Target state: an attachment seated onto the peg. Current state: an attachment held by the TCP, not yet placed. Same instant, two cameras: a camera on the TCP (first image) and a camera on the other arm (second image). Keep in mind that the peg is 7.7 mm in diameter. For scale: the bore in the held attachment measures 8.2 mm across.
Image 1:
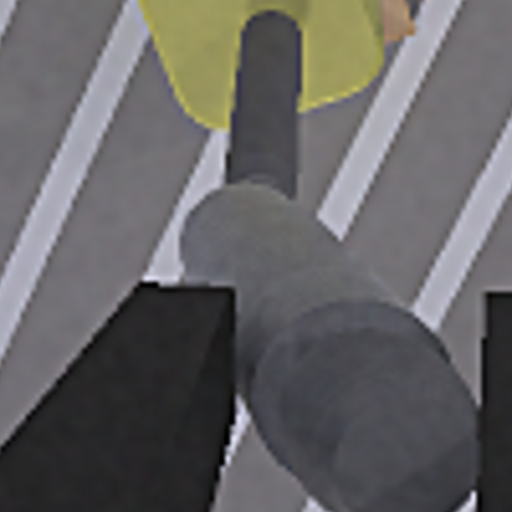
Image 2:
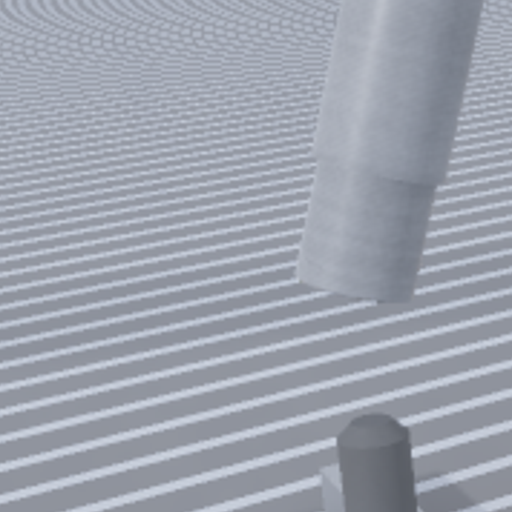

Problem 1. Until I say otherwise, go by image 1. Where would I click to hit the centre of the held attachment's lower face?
[244, 245]

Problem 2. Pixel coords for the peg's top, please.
[259, 192]

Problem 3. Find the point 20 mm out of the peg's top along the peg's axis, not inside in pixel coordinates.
[253, 279]

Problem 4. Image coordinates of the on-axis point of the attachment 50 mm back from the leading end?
[342, 379]

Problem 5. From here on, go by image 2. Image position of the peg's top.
[371, 420]

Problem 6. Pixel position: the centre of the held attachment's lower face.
[354, 288]

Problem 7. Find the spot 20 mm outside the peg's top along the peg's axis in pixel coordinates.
[351, 241]

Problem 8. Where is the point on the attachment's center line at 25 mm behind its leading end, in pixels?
[401, 56]

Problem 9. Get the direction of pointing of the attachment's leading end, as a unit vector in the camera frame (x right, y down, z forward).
[-0.23, 0.96, 0.16]

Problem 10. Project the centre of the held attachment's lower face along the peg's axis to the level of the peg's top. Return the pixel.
[368, 416]

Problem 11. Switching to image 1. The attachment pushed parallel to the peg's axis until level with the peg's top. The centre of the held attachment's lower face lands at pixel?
[249, 184]

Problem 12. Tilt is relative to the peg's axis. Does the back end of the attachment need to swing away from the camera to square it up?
Yes

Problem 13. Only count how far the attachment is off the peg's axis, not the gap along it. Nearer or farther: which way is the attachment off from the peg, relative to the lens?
Nearer

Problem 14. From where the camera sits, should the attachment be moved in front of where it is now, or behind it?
behind

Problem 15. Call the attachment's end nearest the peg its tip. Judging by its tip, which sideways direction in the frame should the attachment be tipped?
Right

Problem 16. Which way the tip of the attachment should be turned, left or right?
It should be turned to the right.

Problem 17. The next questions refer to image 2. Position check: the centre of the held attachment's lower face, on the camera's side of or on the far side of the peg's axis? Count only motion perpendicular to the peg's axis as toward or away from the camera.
far side

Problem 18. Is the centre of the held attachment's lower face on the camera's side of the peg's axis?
no
